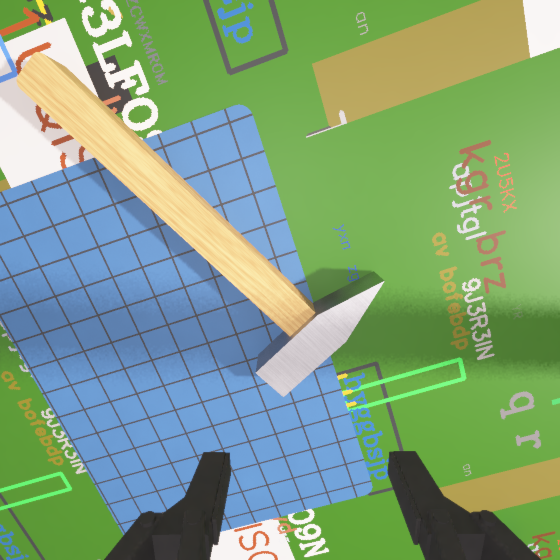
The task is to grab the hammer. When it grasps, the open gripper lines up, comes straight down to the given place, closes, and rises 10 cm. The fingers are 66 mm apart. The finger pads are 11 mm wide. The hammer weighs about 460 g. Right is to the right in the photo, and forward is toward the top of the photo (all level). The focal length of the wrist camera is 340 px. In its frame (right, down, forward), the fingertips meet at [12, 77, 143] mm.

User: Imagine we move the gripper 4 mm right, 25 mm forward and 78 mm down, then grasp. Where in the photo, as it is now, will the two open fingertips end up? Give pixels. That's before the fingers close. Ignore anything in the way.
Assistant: [254, 332] and [360, 331]

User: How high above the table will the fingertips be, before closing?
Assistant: 28 mm

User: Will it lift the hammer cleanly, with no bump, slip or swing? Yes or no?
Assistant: No
